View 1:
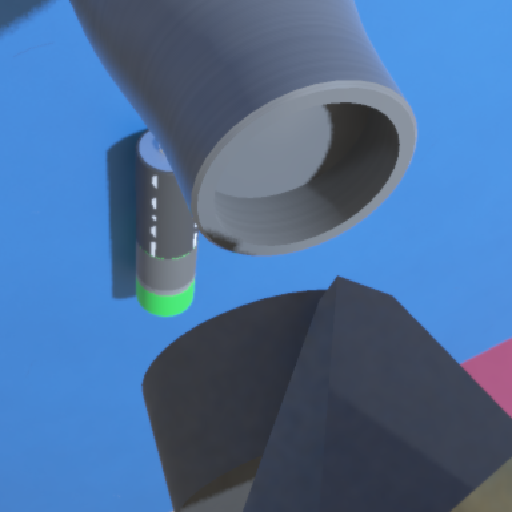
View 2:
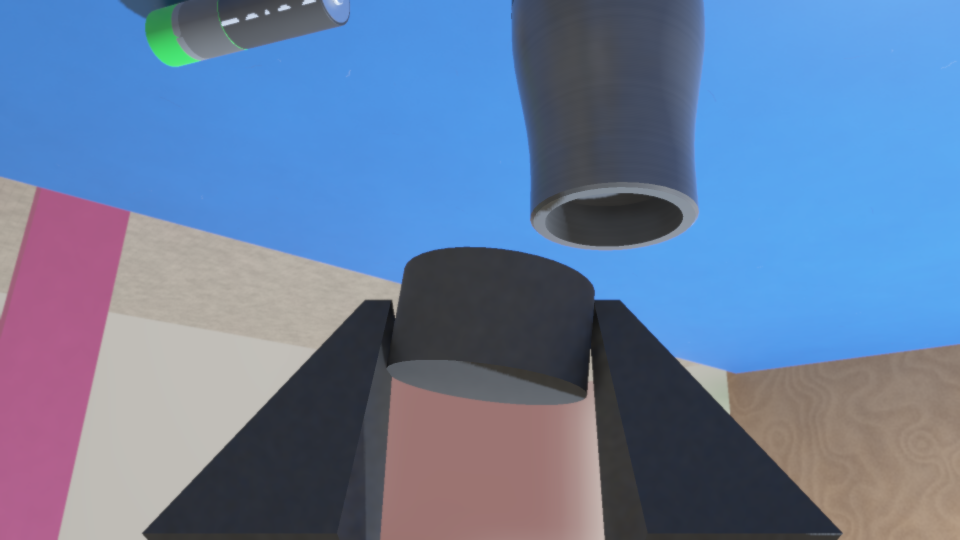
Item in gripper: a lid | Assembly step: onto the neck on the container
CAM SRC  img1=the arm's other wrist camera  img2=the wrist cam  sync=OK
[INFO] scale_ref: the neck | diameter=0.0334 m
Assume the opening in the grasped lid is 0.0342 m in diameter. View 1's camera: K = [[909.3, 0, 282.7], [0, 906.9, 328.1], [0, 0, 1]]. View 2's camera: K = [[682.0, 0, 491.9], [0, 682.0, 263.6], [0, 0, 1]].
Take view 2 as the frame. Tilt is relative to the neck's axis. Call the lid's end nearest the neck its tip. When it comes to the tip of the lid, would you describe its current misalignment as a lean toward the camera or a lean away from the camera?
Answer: Away

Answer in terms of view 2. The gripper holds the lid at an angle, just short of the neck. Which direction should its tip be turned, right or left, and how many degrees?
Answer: Left, 5.5 degrees

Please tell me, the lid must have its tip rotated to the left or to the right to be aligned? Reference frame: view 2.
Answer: To the left.

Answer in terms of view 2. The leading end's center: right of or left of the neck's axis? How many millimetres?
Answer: left, 22.5 mm

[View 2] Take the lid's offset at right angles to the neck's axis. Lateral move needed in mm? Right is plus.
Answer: 22.5 mm

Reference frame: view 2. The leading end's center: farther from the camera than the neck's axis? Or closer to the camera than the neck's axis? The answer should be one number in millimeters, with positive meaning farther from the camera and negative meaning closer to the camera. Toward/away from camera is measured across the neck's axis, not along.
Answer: -3.2
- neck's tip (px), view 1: [308, 179]
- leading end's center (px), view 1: [265, 357]
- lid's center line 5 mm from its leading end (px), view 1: [275, 388]
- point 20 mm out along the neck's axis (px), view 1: [367, 292]
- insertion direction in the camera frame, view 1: [-0.36, -0.80, 0.49]
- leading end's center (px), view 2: [499, 283]
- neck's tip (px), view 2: [612, 222]
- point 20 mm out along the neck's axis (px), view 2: [616, 318]
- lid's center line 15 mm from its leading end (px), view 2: [489, 359]
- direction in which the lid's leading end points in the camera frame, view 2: [0.12, -0.93, 0.35]
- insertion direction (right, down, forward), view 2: [0.03, -0.94, 0.33]
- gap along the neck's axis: 13.9 mm
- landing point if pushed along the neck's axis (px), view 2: [500, 217]
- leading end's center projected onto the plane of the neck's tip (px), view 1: [233, 284]

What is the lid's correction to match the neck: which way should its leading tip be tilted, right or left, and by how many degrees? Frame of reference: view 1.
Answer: Left, 4.5 degrees

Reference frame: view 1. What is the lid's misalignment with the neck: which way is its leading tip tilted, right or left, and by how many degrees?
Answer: Right, 4.5 degrees

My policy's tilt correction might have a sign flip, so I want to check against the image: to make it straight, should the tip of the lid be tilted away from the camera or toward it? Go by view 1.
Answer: The tip should be tilted away from the camera.

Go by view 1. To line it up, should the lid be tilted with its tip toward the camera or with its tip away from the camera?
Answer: Tilt it 3.4° with its tip away from the camera.
